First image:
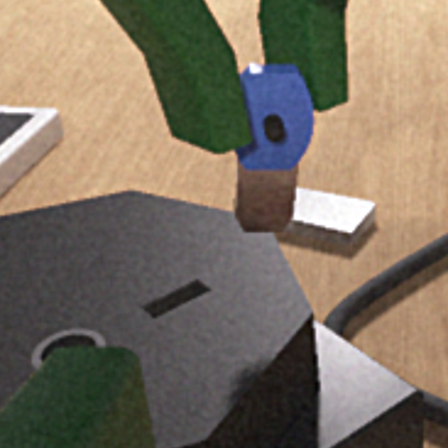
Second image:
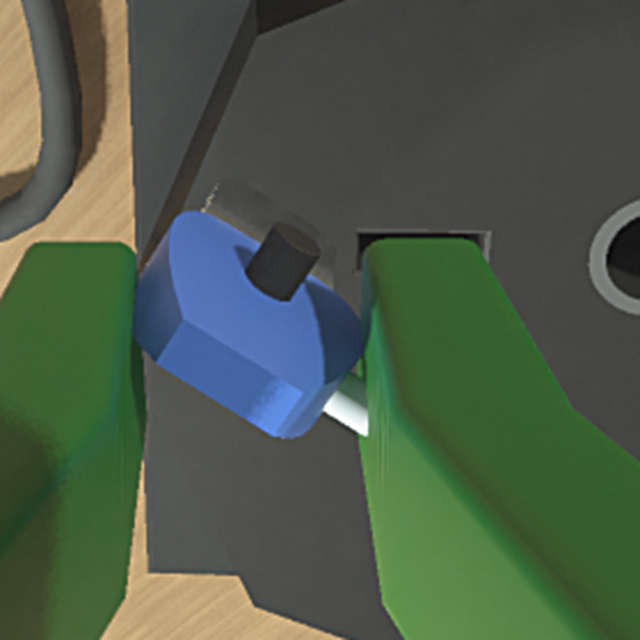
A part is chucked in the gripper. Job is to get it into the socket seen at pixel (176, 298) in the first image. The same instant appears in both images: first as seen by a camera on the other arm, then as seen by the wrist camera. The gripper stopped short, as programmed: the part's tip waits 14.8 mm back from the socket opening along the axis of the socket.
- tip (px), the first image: x=262, y=230
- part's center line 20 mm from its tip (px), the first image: x=268, y=145
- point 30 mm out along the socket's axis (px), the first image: x=151, y=174
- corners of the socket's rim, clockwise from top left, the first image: x=142, y=307, x=196, y=280, x=209, y=289, x=154, y=316
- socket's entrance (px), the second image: x=420, y=254
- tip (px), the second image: x=273, y=212
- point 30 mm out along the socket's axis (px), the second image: x=474, y=416
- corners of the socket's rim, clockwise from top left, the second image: x=358, y=233, x=486, y=234, x=482, y=274, x=356, y=272
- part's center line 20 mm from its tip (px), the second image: x=253, y=287
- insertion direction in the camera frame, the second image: [0.07, -0.35, 0.93]
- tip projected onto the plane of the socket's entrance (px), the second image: x=270, y=154
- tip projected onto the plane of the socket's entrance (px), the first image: x=270, y=288

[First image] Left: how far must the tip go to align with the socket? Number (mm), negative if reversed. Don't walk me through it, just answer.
20

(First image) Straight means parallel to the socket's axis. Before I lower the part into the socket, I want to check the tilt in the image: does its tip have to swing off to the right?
Yes

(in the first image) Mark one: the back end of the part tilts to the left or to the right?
right

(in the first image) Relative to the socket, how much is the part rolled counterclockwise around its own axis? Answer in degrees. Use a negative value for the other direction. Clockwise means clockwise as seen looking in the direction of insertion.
-30

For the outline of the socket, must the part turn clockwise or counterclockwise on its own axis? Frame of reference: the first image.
counterclockwise

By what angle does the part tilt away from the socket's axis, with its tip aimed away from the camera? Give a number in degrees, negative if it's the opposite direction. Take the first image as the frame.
4

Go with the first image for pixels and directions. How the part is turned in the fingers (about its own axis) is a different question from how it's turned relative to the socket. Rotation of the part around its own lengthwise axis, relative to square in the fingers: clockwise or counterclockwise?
clockwise

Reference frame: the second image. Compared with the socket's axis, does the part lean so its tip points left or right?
right

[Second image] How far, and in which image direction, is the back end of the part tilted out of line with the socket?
4° to the left
